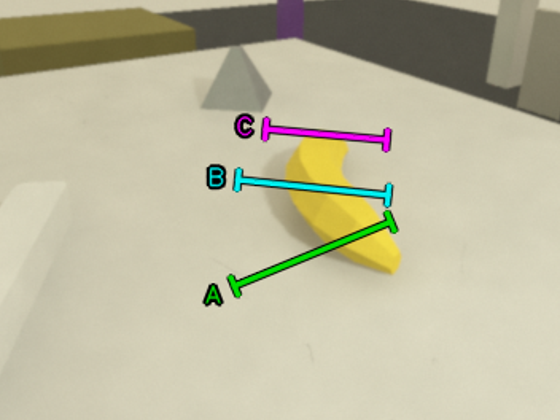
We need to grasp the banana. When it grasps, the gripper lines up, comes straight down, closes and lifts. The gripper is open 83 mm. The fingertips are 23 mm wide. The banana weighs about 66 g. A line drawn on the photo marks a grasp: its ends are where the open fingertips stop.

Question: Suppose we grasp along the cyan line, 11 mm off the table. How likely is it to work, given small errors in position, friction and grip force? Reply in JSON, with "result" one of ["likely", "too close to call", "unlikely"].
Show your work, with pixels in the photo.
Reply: Open fingertips: (238, 179) and (388, 195)
Way in: clear.
The fingers overlap it by 17 mm from their tips.
Width at the pads: 36 mm
Once gripped, the pads press on it about 5° from head-on.
Weight: about 66 g
Center of mass: (326, 183), 6 mm horizontally from the middle of where it's gripped
The pads can hold that.
Answer: {"result": "likely"}
